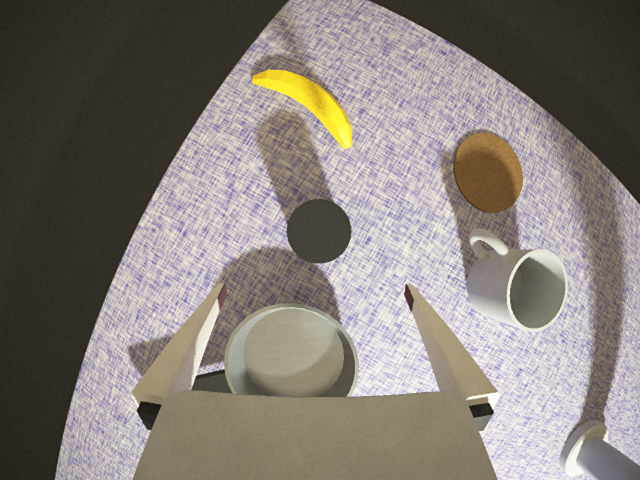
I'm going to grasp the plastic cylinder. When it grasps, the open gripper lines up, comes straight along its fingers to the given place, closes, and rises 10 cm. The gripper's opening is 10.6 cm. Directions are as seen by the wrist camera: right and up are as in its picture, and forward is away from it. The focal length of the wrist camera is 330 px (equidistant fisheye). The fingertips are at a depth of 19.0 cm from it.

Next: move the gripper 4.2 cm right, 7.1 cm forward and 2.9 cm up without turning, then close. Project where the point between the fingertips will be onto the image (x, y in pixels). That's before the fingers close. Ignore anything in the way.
(369, 240)

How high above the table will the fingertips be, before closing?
5.4 cm

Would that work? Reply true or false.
false

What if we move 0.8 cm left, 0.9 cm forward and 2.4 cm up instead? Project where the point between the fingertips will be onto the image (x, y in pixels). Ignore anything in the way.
(301, 248)

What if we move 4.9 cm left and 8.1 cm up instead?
(234, 153)

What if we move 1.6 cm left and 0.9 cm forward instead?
(290, 287)
